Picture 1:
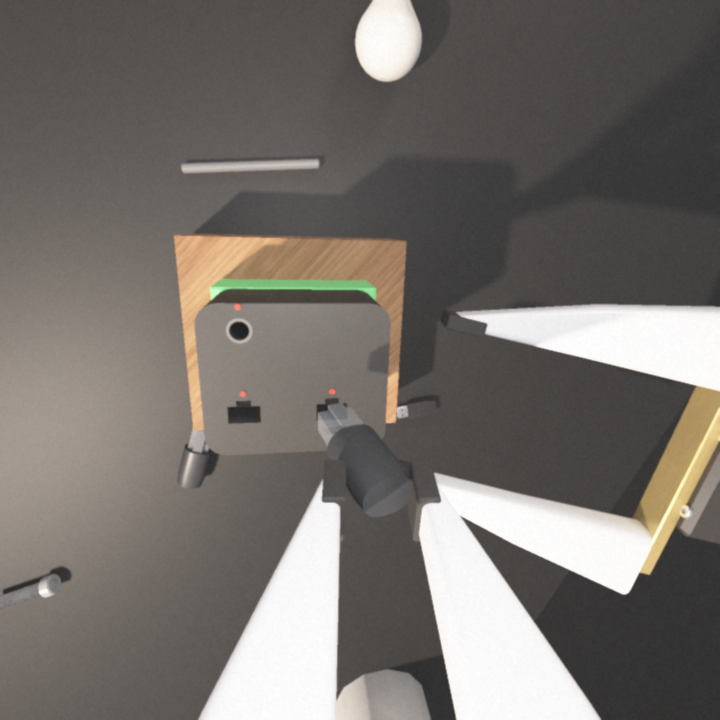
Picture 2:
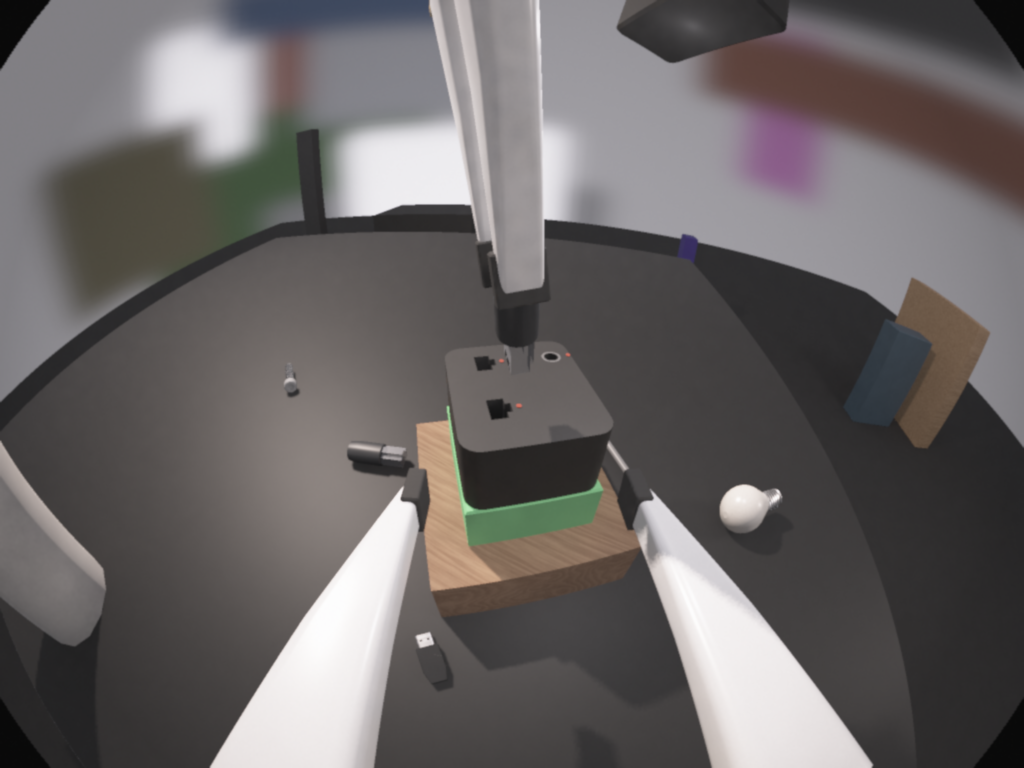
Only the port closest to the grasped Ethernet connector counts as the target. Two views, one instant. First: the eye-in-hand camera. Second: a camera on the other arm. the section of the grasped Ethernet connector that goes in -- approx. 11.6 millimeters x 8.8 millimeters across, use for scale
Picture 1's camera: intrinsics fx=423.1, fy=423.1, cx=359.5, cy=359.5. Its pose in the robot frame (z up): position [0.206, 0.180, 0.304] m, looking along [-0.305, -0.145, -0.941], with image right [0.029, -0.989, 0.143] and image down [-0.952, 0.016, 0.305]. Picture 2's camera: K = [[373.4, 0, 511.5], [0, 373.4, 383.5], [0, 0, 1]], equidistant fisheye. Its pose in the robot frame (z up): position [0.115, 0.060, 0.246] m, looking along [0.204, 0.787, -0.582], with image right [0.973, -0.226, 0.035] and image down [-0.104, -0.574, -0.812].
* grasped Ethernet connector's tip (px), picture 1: (334, 417)
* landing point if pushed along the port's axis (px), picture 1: (329, 395)
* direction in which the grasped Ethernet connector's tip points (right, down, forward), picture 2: [0.01, 0.61, 0.79]
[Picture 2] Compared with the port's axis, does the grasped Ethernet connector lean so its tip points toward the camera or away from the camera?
away
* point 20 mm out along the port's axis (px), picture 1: (336, 436)
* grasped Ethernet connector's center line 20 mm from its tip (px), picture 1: (357, 452)
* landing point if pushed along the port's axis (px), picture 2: (514, 405)
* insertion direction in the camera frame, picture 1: [-0.14, -0.31, 0.94]
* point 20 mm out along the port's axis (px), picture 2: (497, 364)
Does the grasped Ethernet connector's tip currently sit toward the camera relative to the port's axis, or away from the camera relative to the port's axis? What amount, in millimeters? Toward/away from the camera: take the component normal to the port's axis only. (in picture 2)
away, 2.5 mm
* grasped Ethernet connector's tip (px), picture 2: (516, 361)
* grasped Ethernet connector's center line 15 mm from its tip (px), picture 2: (516, 331)
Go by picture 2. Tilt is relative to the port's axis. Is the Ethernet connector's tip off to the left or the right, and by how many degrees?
The right, 3°
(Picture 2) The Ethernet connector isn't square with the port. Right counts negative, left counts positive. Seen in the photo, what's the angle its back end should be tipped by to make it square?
-3°
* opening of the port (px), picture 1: (332, 411)
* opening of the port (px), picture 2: (497, 408)
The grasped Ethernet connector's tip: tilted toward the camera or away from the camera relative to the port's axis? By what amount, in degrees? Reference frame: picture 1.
toward, 9 degrees
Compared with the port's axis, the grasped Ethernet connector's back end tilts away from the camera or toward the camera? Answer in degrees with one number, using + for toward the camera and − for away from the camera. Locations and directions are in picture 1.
-9
